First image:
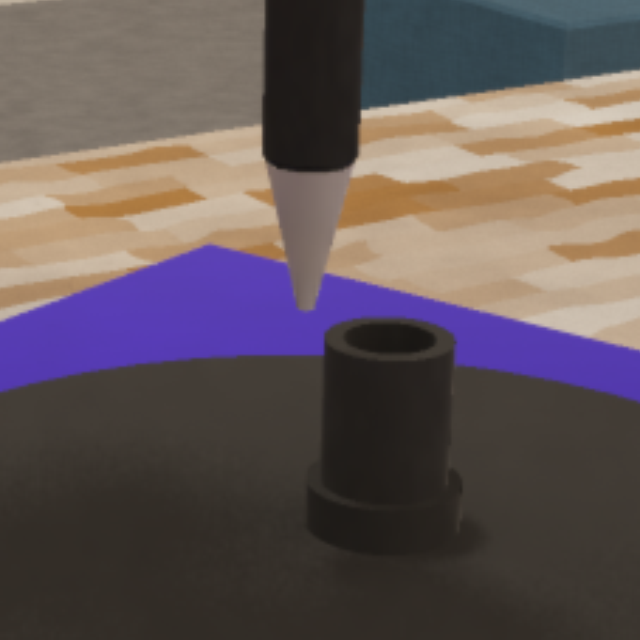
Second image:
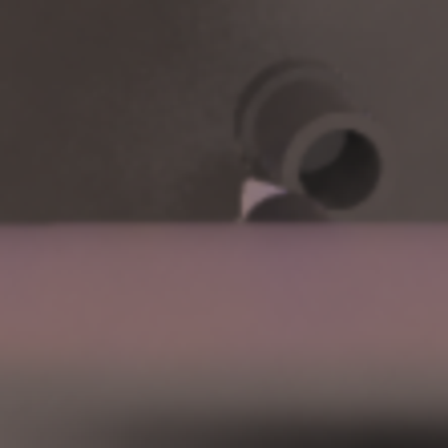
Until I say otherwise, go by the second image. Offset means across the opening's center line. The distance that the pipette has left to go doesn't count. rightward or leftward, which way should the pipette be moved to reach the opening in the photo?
rightward

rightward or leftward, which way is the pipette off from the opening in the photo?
leftward

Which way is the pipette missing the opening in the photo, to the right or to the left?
It's missing it to the left.
